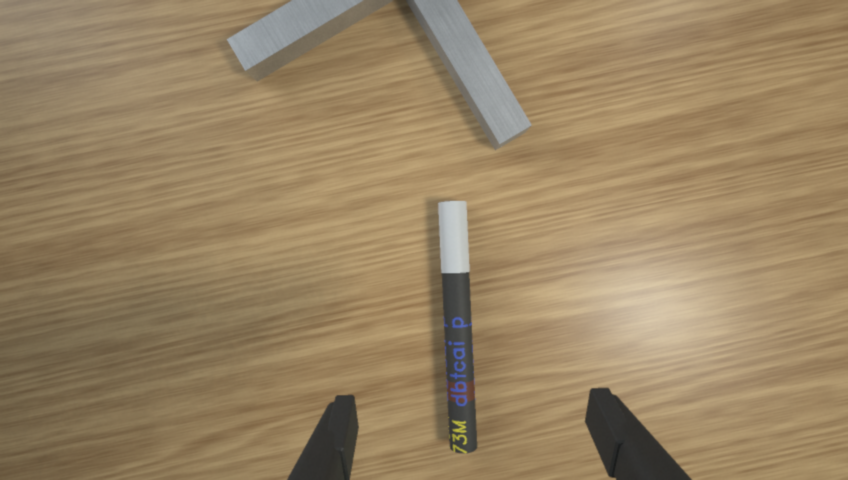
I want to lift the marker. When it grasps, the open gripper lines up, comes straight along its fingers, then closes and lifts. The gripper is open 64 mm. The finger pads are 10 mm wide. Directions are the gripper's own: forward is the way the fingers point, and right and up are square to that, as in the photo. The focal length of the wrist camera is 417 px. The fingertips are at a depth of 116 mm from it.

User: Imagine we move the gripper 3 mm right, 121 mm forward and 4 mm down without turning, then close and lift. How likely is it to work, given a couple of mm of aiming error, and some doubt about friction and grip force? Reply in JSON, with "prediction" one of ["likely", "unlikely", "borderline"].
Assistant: {"prediction": "unlikely"}

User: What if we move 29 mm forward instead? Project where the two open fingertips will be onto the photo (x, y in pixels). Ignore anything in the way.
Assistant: [370, 345] and [557, 339]

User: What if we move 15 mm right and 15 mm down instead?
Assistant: [413, 447] and [632, 442]

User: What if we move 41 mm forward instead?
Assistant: [371, 324] and [545, 319]

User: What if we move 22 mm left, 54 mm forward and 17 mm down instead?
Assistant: [327, 340] and [481, 336]

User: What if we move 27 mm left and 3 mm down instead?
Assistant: [264, 422] and [489, 415]

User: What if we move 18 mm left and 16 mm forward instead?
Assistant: [307, 373] and [510, 367]
